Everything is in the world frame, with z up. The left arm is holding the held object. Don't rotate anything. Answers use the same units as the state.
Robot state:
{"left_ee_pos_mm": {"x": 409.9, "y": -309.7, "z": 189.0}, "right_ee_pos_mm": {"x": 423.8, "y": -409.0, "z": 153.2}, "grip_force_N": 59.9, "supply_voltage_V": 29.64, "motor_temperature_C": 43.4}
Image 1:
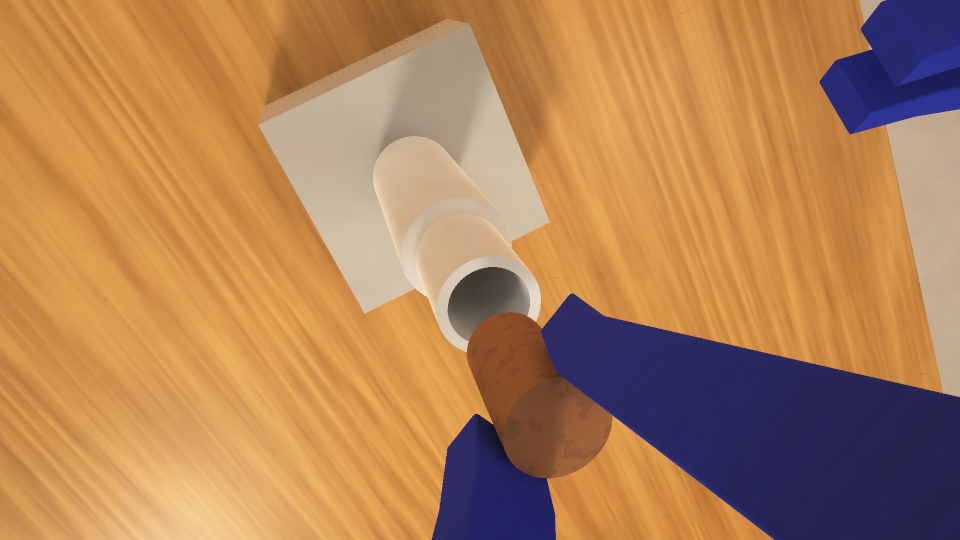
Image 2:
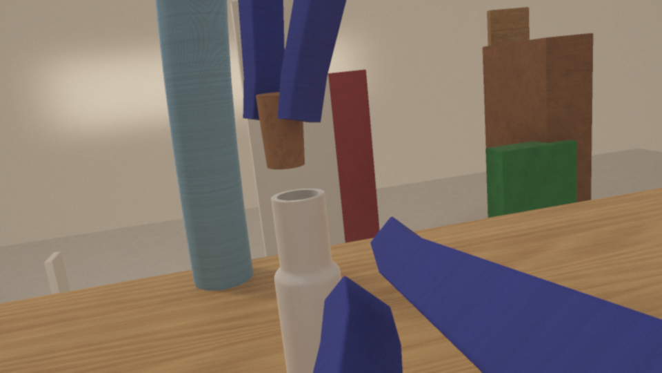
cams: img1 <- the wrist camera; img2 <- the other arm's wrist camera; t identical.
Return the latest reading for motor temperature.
43.4 C
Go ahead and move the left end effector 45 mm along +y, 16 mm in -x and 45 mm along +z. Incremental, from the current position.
{"x": -16.0, "y": 45.0, "z": 45.0}
